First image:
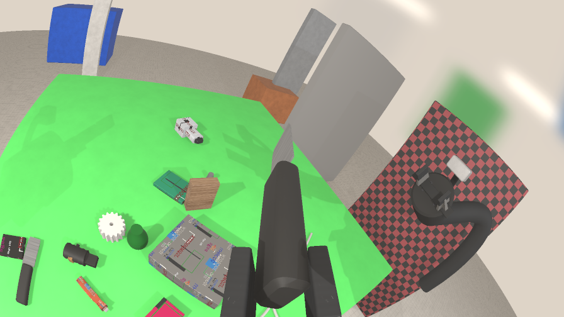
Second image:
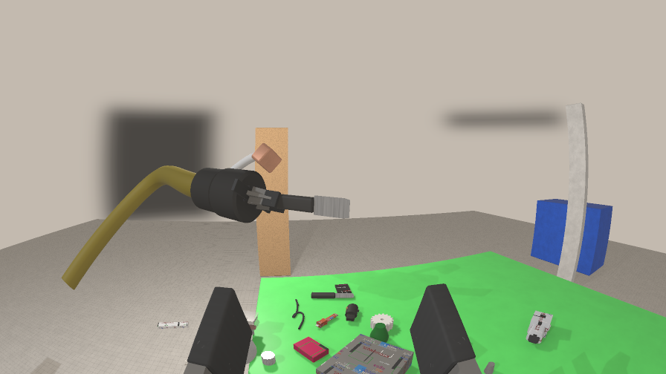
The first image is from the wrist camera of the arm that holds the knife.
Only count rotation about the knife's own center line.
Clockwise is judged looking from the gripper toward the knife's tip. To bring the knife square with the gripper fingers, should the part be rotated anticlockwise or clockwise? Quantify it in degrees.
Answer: 27° anticlockwise
